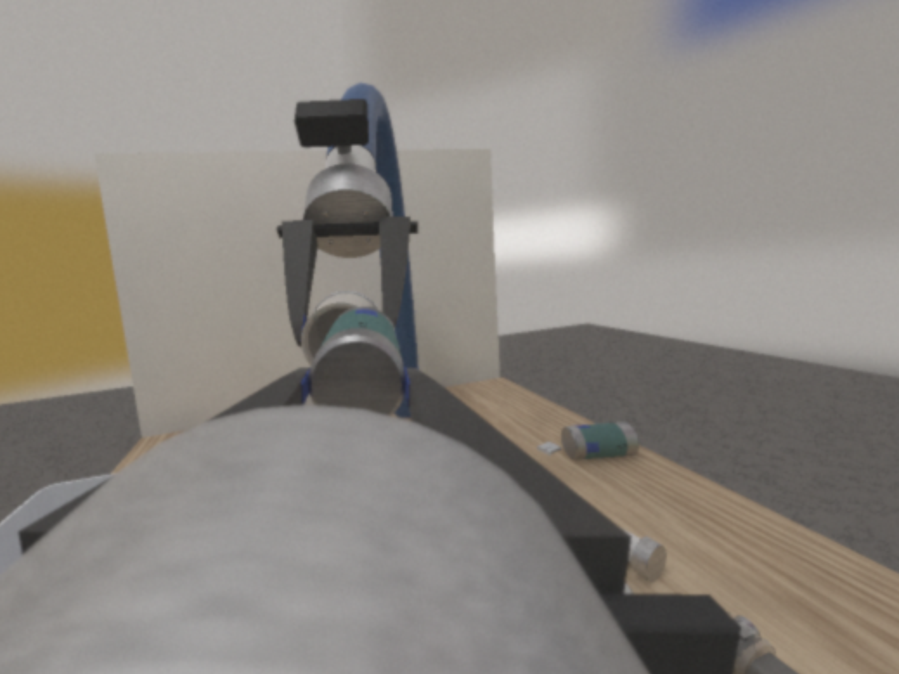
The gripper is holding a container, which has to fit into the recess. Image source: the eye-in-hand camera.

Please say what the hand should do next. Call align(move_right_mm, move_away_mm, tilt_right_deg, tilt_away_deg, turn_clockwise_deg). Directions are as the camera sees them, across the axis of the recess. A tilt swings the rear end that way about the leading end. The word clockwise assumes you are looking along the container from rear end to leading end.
align(-13.3, 8.6, 0, 1, 0)

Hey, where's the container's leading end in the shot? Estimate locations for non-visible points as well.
(363, 338)

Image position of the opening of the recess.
(341, 342)

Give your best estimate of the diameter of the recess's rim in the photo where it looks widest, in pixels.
68 px

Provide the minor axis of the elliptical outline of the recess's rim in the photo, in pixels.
65 px

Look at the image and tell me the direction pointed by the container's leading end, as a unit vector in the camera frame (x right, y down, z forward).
[0.01, -0.16, 0.99]

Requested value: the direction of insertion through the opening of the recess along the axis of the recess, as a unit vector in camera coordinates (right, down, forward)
[0.02, -0.19, 0.98]

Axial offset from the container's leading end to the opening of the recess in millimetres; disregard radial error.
Hard to tell at this size: roughly 0 to 22 mm. A closer look would help.

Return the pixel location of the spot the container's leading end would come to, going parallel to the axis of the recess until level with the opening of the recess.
(363, 335)
